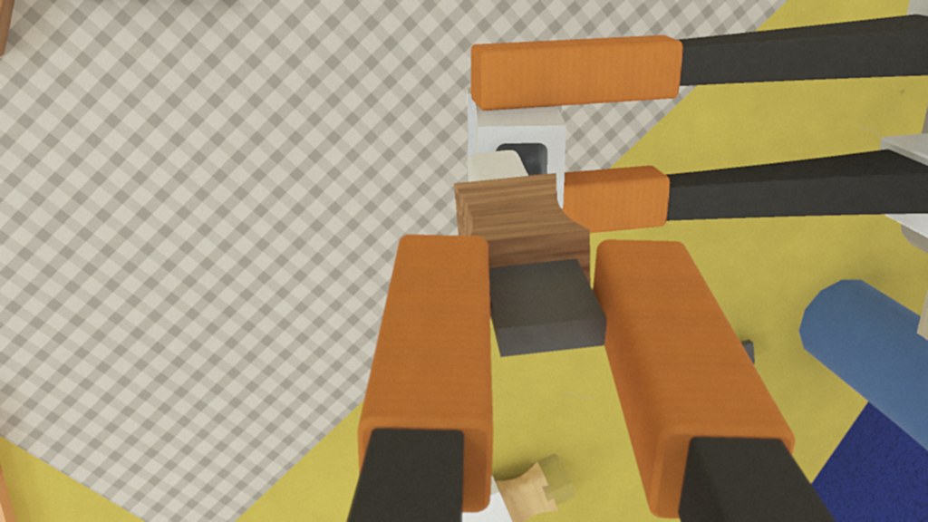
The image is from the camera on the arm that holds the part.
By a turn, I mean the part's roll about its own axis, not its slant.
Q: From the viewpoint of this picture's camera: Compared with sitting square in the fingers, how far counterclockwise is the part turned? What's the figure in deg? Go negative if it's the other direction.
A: +6
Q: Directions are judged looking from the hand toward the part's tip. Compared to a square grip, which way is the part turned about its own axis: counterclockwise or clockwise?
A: counterclockwise
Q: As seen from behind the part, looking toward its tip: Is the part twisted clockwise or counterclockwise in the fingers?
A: counterclockwise
